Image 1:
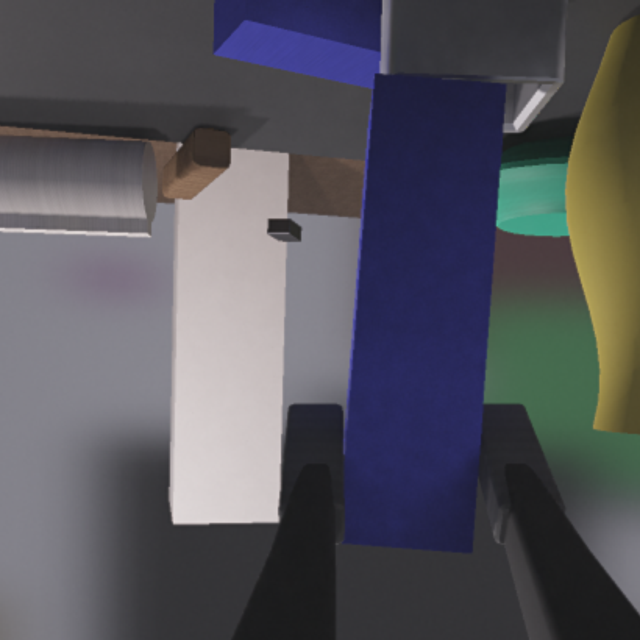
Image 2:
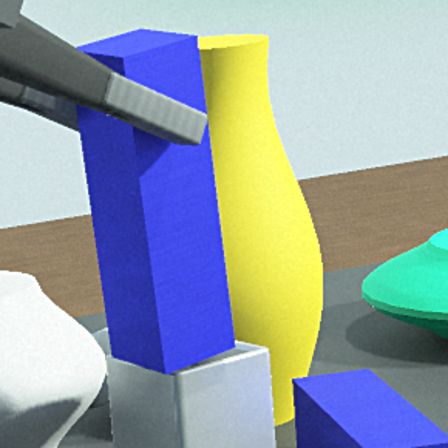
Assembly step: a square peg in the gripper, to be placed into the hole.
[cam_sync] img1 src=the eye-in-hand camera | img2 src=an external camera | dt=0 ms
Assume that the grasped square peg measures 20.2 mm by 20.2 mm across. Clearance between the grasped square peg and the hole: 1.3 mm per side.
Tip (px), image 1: x=432, y=106
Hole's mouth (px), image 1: x=462, y=107
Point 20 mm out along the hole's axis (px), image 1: x=457, y=222
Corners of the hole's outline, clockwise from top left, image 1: x=403, y=81, x=545, y=86, x=512, y=128, x=392, y=125
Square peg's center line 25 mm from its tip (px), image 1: x=420, y=256
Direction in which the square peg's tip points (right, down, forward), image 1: [0.08, -1.00, 0.03]
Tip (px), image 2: x=173, y=352
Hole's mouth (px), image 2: x=186, y=352
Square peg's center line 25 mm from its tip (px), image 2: x=159, y=247
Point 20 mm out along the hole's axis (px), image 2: x=179, y=267
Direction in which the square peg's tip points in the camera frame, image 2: [0.14, 0.92, 0.36]
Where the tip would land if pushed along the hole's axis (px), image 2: x=174, y=364
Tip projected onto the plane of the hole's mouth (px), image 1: x=432, y=89
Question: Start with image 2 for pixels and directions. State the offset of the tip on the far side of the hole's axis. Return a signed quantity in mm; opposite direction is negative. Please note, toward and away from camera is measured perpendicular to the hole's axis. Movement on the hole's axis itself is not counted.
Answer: -10.2
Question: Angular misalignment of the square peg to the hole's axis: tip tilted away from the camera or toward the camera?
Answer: Away
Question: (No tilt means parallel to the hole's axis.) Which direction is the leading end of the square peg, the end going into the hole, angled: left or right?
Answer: right
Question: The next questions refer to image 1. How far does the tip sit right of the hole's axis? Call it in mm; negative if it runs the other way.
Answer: -5.2
